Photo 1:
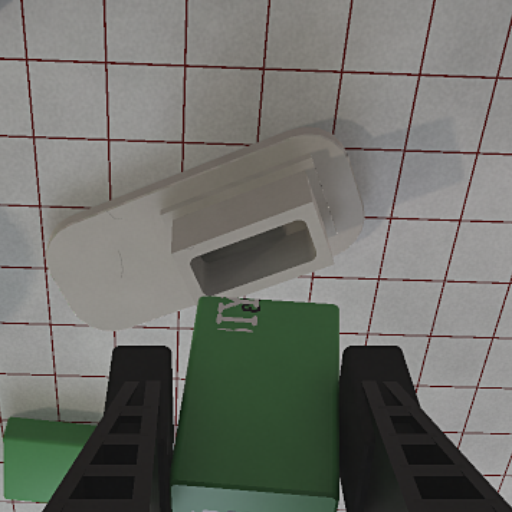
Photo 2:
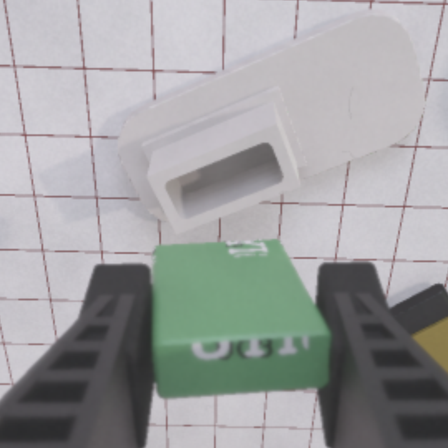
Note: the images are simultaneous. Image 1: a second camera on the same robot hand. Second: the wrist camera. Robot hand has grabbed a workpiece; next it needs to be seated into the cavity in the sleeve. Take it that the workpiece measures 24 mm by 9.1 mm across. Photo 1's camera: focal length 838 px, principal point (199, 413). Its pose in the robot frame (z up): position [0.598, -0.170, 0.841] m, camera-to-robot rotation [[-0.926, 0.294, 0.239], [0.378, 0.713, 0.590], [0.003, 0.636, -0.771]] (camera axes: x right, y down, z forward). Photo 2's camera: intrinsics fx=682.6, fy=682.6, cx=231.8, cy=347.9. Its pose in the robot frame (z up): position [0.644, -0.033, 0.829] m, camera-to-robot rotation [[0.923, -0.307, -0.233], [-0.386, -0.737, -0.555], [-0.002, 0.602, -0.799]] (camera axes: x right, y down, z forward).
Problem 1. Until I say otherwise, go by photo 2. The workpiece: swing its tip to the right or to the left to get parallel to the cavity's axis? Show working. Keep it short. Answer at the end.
Tip at (217, 264)
30 mm back along its center line: (235, 334)
If it were straight, that would be at (214, 364)
The difference has a component of 20.5 px to the right
At about 6.69 px/mm, that's 20.5 / 6.69 = 3.1 mm
Its back end leans asin(3.1 / 30) = 6° that way, so its tip points to the left
=> Right
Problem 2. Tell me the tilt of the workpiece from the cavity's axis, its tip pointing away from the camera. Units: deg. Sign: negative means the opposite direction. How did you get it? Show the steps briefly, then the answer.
If it were straight, the workpiece would be seen about 30° from end-on
It's seen about 21° from end-on
Its back end leans 30 - 21 = 9° nearer to the camera, so its tip points further from the camera
=> 9
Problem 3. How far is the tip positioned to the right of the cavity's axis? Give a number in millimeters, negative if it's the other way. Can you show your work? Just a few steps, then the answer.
Tip at (217, 264), cavity at (223, 182)
Gap along the axis ≈ 28.1 mm
Pushed straight in, it lands at (220, 200)
Its miss has a component of 3.0 px to the left
Scale that way ≈ 4.6 px/mm
Offset = 3.0 / 4.6 = 0.7 mm
=> -0.7
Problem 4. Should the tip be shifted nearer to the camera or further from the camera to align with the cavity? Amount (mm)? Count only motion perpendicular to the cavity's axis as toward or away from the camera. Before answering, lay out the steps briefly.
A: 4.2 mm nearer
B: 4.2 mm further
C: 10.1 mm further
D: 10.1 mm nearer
Photo 2: tip at (217, 264), cavity at (223, 182)
Photo 1: tip at (267, 317), cavity at (253, 259)
Let g be the gap along the axis, d the offset away from photo 2's camera, and s the offset to the right in photo 2
s ≈ -0.7 mm
In photo 2 it looks 15.0 mm out along the axis: 0.4 g + 0.92 d + 0.01 s = 15.0
In photo 1 it looks 10.2 mm out along the axis: 0.49 g - 0.86 d - 0.16 s = 10.2
Solving: g = 27.9 mm, d = 4.2 mm
=> A
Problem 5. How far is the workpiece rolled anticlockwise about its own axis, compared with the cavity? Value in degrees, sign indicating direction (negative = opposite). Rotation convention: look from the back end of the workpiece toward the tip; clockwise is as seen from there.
-22
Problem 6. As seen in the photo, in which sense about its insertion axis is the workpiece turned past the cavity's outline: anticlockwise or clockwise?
clockwise
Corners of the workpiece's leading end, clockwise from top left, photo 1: (201, 295), (336, 304), (331, 338), (201, 330)
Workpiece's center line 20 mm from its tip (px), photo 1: (260, 403)
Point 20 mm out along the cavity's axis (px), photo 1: (258, 312)
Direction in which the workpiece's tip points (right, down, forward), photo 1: [0.11, -0.75, 0.65]
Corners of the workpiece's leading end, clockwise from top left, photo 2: (154, 246), (279, 240), (278, 281), (157, 288)
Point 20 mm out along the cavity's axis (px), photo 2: (222, 224)
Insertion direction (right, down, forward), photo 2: [0.00, -0.60, 0.80]
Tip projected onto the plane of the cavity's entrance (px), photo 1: (258, 240)
